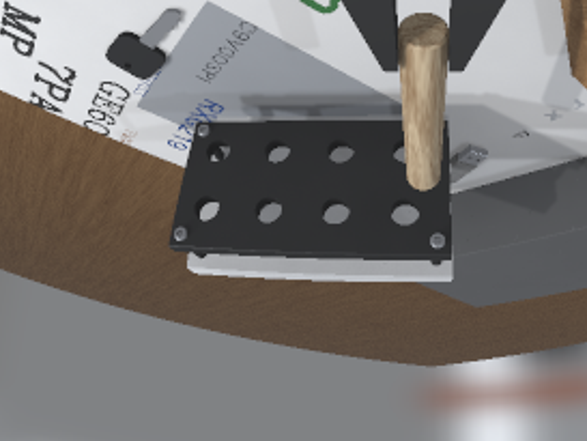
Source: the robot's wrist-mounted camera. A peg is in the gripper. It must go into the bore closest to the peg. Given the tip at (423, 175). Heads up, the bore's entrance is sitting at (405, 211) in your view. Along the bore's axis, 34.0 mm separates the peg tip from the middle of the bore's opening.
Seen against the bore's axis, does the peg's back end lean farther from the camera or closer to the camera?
closer
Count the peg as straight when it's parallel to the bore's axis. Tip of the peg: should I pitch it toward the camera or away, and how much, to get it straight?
Toward, 3°
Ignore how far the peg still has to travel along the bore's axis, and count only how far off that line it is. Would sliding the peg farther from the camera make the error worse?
No
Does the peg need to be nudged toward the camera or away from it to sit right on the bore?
Away from it
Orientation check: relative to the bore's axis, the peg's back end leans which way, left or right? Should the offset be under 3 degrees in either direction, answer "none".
none
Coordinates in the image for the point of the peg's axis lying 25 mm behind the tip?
(423, 140)
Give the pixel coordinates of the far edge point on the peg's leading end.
(422, 162)
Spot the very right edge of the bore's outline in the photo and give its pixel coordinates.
(419, 210)
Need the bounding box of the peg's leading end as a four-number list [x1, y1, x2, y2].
[409, 162, 437, 188]
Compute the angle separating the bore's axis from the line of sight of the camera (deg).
24
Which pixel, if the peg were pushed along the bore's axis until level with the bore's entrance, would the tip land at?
(423, 215)
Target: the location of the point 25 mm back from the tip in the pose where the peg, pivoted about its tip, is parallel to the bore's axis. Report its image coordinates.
(423, 136)
